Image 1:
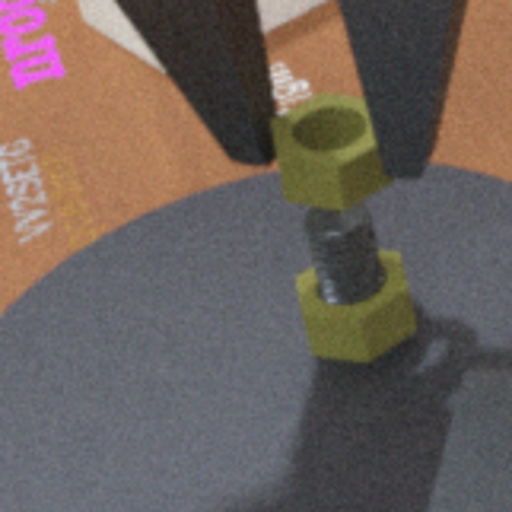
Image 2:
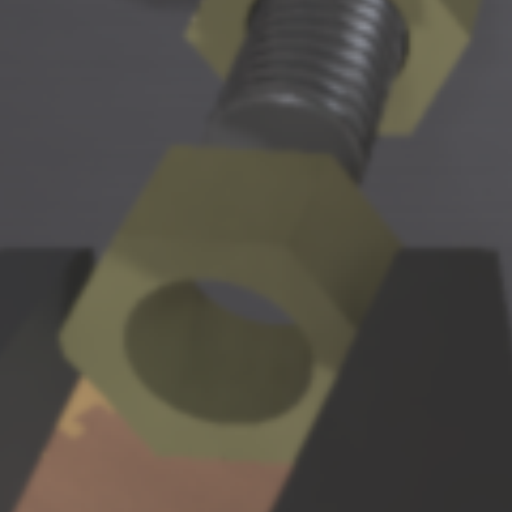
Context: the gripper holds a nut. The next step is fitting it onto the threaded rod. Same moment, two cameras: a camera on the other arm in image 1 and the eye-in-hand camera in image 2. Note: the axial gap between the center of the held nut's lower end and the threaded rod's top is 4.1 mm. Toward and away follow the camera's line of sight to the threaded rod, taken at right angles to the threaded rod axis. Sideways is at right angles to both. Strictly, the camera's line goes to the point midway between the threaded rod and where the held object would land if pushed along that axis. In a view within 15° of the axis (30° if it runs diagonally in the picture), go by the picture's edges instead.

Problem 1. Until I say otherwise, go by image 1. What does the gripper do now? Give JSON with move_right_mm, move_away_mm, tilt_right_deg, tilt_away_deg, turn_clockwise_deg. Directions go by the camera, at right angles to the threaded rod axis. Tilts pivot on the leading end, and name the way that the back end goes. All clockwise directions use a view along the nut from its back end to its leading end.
{"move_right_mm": -1.1, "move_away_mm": -2.1, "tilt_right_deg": -4, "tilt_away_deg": 4, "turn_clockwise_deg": 0}
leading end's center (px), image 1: (336, 174)
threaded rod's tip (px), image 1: (335, 214)
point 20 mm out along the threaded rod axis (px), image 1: (303, 73)
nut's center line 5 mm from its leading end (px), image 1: (331, 140)
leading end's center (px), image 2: (269, 255)
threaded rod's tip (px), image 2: (281, 161)
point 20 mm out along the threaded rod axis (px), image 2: (165, 472)
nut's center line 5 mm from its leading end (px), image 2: (232, 326)
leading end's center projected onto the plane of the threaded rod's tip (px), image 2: (289, 199)
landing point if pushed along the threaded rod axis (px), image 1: (342, 202)

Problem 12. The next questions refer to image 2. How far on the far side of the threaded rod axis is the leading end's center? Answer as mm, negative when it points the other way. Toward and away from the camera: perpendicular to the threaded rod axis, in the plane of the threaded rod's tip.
2.1

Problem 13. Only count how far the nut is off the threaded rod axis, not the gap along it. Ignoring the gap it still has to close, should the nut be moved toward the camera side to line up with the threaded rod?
Yes
